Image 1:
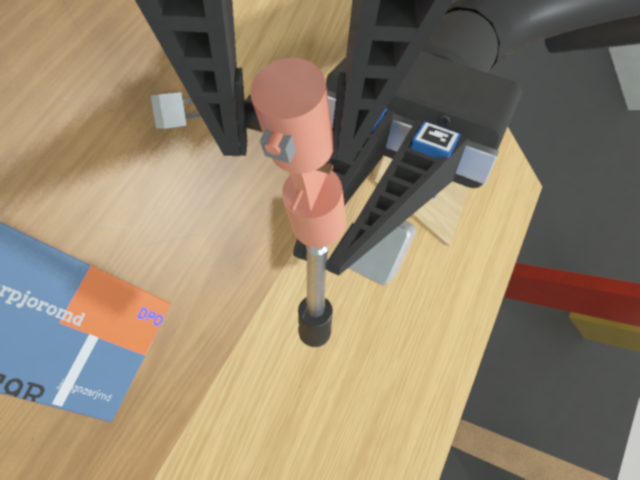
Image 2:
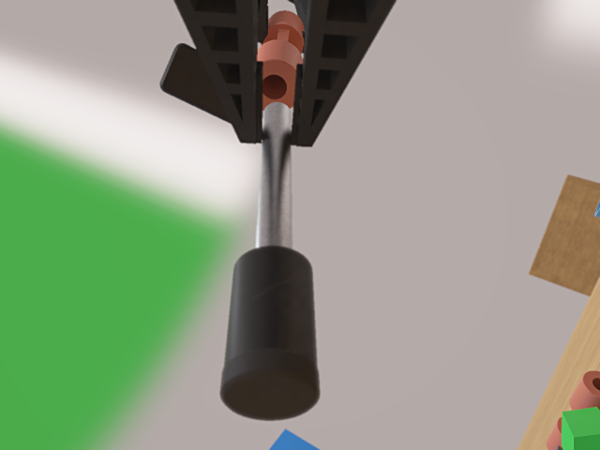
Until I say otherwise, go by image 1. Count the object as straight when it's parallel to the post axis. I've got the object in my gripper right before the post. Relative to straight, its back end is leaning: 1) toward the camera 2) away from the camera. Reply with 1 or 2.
1
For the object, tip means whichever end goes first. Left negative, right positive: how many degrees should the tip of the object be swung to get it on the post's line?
-6°
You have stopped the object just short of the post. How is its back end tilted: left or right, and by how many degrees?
Left, 6°
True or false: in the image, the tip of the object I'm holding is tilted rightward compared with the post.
True
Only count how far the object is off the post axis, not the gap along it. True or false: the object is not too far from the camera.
True
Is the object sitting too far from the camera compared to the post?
No
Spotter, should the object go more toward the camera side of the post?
No
